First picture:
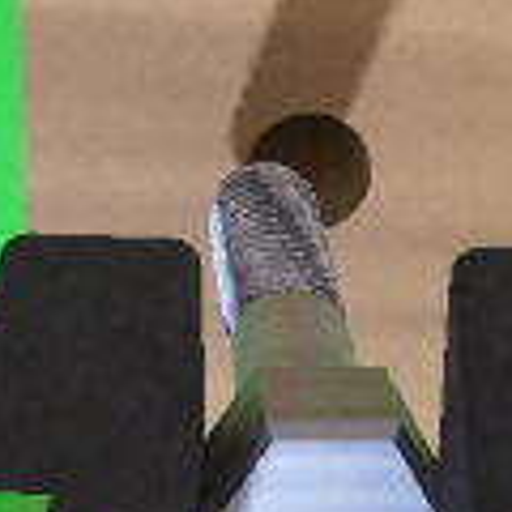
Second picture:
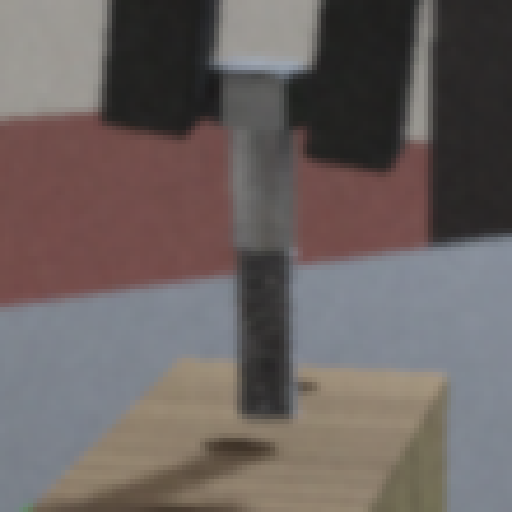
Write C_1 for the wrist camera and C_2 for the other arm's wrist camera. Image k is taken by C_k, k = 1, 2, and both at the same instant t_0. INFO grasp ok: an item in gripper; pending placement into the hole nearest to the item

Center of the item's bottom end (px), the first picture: (263, 212)
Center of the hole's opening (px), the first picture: (308, 173)
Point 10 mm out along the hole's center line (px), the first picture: (328, 252)
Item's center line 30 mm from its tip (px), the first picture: (322, 505)
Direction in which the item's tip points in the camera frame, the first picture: [-0.13, -0.56, 0.81]
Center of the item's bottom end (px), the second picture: (267, 415)
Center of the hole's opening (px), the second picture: (237, 445)
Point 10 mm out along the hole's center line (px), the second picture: (235, 338)
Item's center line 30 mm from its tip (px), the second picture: (261, 85)
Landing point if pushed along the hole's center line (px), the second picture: (268, 445)
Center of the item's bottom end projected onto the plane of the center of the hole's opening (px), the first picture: (259, 191)

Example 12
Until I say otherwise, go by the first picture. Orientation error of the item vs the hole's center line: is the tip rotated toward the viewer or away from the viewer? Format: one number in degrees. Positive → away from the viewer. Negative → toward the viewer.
1

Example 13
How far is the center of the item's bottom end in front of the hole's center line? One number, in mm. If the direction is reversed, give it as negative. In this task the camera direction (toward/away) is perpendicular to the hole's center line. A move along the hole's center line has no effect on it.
-0.4
